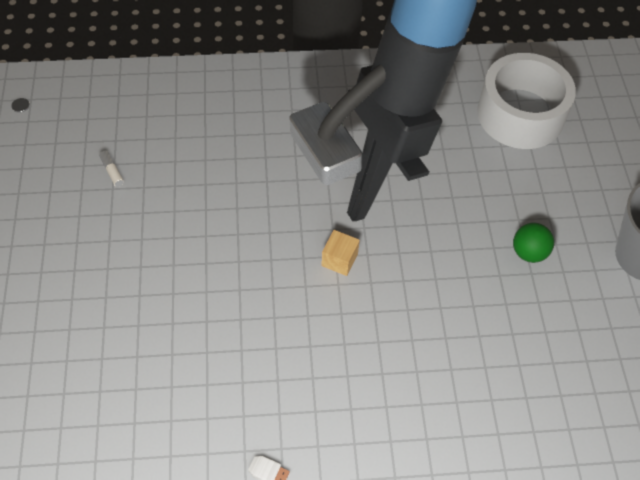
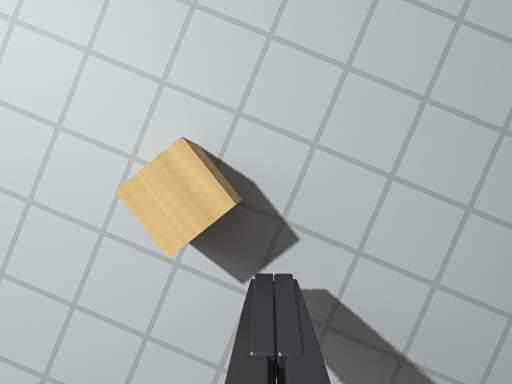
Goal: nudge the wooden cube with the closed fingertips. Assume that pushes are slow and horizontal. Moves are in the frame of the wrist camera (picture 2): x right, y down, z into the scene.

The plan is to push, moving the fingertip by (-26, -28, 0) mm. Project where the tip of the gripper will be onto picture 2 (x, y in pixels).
(198, 211)

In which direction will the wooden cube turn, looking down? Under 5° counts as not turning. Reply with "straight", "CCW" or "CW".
straight

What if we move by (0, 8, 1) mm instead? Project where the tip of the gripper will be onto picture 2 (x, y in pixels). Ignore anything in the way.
(273, 314)

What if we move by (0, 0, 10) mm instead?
(272, 285)

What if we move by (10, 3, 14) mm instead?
(297, 289)
